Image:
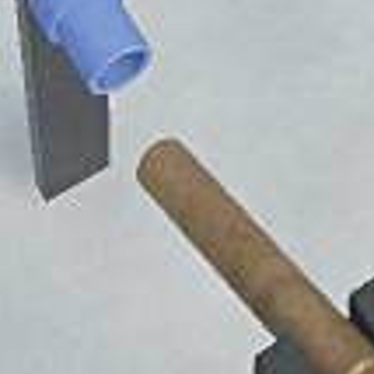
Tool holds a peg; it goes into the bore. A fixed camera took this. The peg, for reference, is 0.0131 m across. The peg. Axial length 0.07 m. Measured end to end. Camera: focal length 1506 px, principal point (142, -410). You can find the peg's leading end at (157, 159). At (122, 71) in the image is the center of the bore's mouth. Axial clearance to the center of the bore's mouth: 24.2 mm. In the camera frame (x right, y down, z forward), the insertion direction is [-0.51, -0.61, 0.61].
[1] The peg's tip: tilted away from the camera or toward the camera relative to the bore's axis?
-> Away
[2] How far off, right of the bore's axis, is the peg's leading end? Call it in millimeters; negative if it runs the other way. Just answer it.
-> -4
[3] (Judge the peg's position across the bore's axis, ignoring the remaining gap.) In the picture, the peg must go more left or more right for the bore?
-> More right
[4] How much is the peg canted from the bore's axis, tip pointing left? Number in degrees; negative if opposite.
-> 9
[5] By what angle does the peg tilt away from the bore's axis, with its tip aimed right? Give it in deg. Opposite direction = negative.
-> -9
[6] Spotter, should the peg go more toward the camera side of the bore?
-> No
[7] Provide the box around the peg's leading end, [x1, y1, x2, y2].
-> [137, 138, 177, 180]
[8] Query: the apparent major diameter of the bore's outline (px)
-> 58 px
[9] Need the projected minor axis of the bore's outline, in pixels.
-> 24 px
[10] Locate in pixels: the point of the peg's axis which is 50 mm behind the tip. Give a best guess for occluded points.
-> (298, 315)
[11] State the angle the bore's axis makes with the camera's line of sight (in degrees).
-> 66°
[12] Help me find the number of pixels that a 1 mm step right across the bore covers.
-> 4.3
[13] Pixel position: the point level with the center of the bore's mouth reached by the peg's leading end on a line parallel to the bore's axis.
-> (104, 73)
